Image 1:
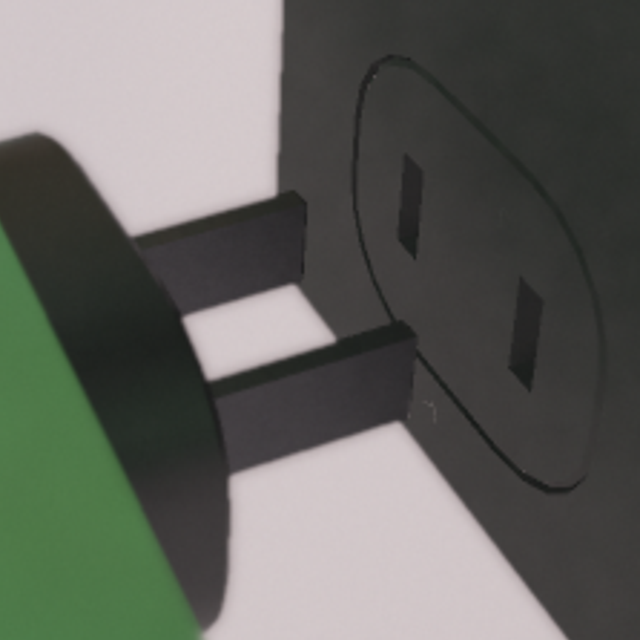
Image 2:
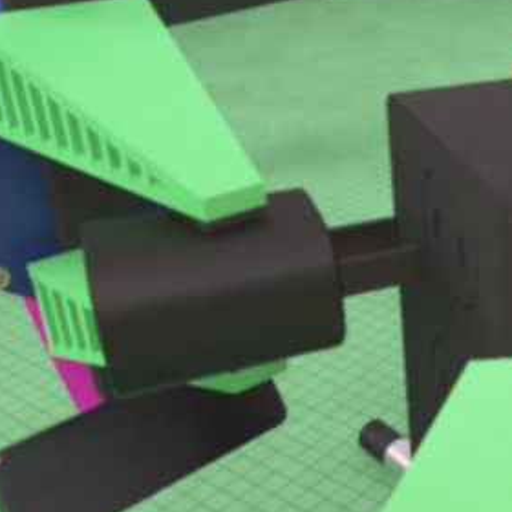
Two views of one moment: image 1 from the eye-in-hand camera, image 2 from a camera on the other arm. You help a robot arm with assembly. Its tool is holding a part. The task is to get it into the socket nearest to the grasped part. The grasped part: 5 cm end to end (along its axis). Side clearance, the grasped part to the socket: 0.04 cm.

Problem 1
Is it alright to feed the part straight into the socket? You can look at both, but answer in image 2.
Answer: Yes. It's lined up and straight, so slide it straight in.

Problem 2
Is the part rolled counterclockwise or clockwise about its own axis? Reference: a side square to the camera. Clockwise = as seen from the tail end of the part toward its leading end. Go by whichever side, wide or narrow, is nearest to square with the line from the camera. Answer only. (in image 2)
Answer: Clockwise
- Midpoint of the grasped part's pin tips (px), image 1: [354, 298]
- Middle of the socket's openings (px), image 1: [465, 268]
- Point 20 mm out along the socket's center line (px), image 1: [162, 361]
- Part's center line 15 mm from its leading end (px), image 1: [122, 368]
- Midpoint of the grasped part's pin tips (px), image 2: [409, 247]
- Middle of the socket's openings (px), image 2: [448, 238]
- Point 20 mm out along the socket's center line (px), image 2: [336, 260]
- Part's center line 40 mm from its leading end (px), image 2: [164, 296]
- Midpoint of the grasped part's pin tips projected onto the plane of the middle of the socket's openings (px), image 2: [449, 239]
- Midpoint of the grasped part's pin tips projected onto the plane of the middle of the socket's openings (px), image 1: [462, 265]

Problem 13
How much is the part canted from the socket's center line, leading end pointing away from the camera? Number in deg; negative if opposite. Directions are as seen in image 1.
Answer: +1

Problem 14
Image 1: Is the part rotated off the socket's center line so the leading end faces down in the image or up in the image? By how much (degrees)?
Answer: 0 degrees
